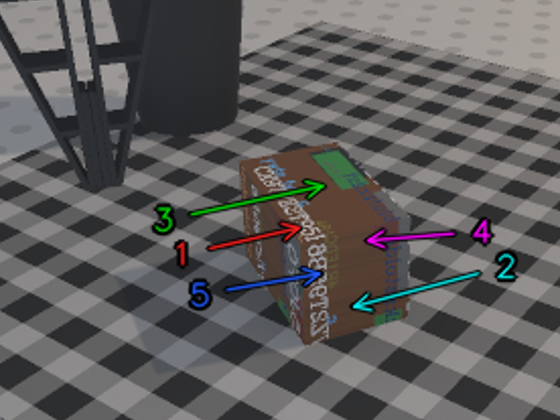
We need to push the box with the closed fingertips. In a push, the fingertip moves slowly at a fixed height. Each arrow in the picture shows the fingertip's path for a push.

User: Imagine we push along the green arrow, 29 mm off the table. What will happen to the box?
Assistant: It slides, and turns clockwise by about 45° (seen from above).
